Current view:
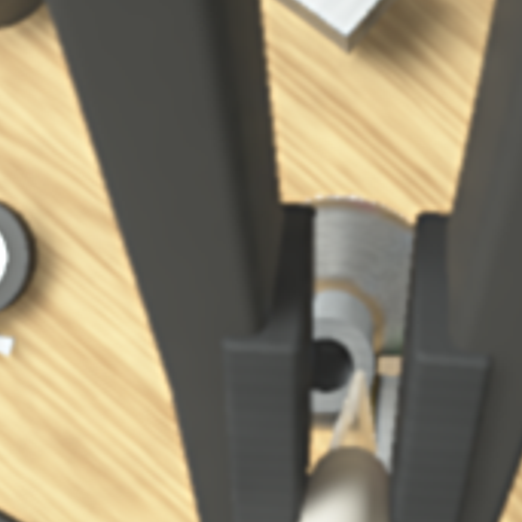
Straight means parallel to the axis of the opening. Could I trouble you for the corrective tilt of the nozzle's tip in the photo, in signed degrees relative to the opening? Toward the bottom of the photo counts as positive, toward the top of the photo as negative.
+6°
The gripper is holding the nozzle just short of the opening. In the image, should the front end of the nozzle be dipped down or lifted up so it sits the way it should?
down
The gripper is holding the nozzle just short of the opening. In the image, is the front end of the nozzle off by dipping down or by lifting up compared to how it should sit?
up
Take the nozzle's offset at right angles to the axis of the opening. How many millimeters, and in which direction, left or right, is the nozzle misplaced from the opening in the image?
6 mm, right
